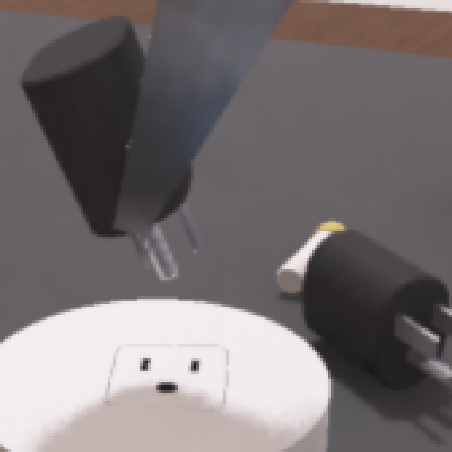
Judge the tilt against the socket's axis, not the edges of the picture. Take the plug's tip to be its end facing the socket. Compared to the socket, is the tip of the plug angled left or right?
Right.

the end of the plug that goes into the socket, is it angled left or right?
right

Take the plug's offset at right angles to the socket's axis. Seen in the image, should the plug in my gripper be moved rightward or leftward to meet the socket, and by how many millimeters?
Leftward, 1.3 mm

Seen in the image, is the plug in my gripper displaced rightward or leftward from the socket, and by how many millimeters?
Rightward, 1.3 mm
